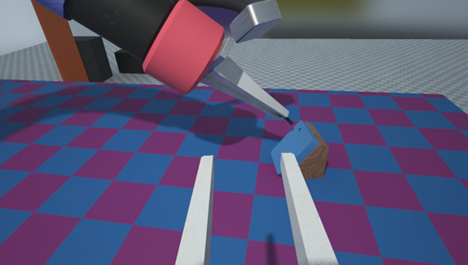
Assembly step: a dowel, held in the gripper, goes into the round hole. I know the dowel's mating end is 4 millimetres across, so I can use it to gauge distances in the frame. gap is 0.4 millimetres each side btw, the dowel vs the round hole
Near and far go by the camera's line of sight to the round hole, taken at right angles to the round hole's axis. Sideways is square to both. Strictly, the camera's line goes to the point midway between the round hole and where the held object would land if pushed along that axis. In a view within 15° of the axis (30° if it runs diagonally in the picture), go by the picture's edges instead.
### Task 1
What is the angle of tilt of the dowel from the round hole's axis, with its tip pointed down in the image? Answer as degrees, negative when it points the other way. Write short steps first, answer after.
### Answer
Tip at [292, 123]
10 mm back along its center line: [287, 118]
If it were straight, that would be at [285, 119]
The difference has a component of 1.2 px up in the image
At about 0.86 px/mm, that's 1.2 / 0.86 = 1.4 mm
Its tail end leans asin(1.4 / 10) = 8° that way, so its tip points down in the image
=> +8
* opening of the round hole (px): [299, 129]
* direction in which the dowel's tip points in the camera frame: [0.68, 0.53, 0.50]
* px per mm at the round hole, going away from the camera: 0.5
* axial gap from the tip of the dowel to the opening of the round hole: 12.8 mm
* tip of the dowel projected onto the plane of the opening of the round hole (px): [299, 128]
